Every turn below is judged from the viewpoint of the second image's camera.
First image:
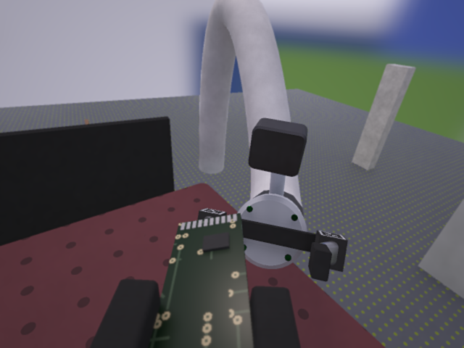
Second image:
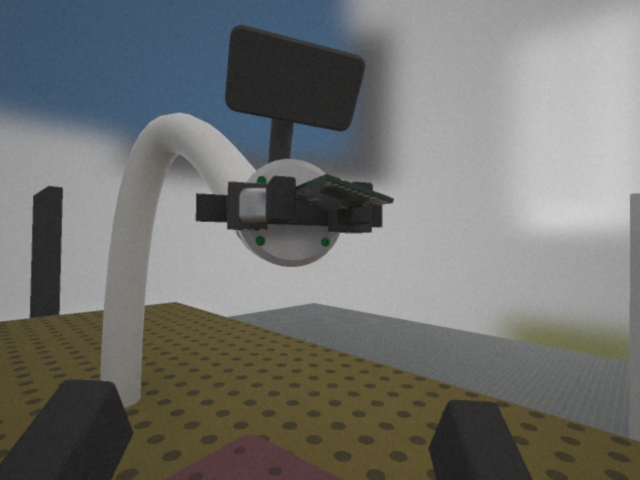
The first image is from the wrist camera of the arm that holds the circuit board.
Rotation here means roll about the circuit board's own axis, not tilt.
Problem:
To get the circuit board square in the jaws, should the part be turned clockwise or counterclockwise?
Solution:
Counterclockwise
